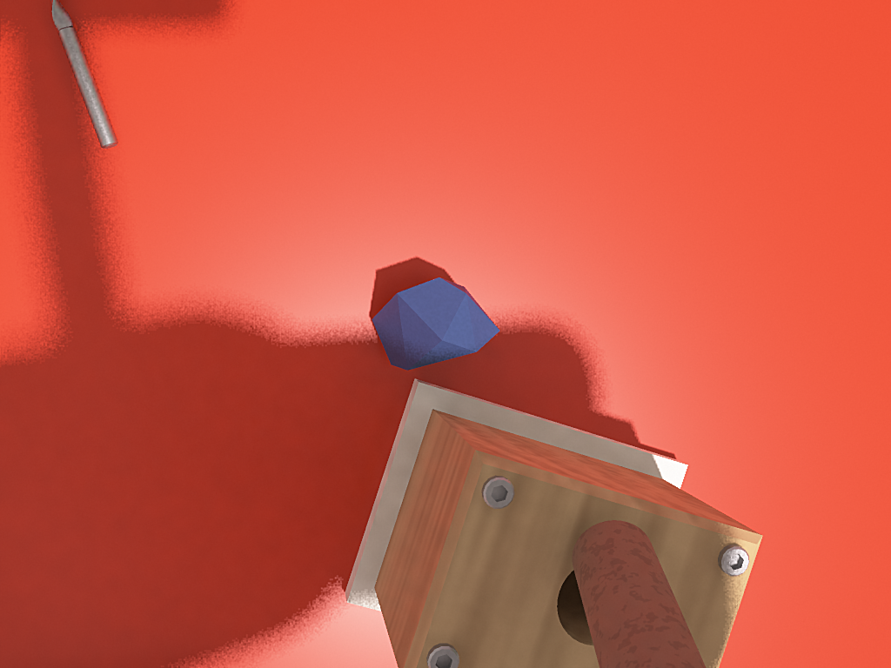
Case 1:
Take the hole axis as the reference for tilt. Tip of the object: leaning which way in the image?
Right
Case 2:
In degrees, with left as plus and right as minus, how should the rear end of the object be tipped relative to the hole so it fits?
-10.2°
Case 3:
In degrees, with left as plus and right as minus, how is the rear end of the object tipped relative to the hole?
+10.2°
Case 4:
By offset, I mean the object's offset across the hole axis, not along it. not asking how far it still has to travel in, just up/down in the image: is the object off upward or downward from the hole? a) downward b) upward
b
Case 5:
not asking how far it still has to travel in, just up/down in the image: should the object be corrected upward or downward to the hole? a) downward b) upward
a
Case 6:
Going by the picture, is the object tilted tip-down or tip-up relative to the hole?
tip-up
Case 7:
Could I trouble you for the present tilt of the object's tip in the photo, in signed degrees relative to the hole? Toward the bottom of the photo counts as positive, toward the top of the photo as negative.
-11.7°
